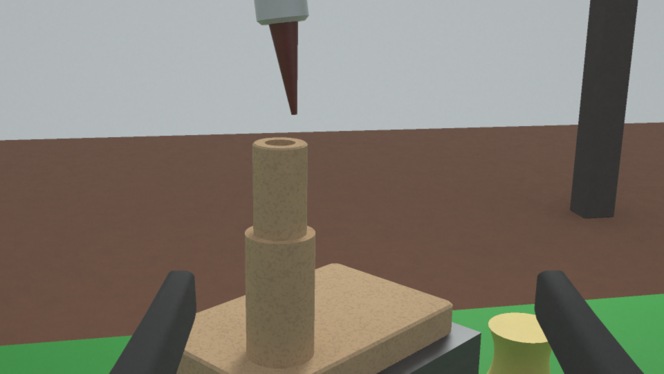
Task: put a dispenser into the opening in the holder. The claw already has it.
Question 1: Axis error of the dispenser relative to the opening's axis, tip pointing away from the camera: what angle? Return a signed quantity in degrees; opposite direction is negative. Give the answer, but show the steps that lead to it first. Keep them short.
If it were straight, the dispenser would be seen about 80° from end-on
It's seen about 85° from end-on
Its top leans 85 - 80 = 5° away from the camera, so its tip points towards the camera
Answer: -5
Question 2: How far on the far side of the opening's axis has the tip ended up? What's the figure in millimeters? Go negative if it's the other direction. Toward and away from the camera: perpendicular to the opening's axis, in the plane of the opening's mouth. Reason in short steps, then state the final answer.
Tip at (294, 114), opening at (280, 142)
Gap along the axis ≈ 6.3 mm
Pushed straight in, it lands at (294, 142)
Its miss has a component of 0.6 px away from the camera
Scale that way ≈ 0.91 px/mm
Offset = 0.6 / 0.91 = 0.7 mm
Answer: 0.7
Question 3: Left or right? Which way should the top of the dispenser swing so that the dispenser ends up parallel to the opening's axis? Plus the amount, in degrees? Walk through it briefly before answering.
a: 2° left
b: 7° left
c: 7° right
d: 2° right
Tip at (294, 114)
20 mm back along its center line: (283, 24)
If it were straight, that would be at (294, 24)
The difference has a component of 11.0 px left
At about 4.54 px/mm, that's 11.0 / 4.54 = 2.4 mm
Its top leans asin(2.4 / 20) = 7° that way, so its tip points right
Answer: c
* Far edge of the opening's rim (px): (280, 139)
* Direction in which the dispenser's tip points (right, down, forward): [0.11, 0.98, 0.18]
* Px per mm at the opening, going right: 4.4
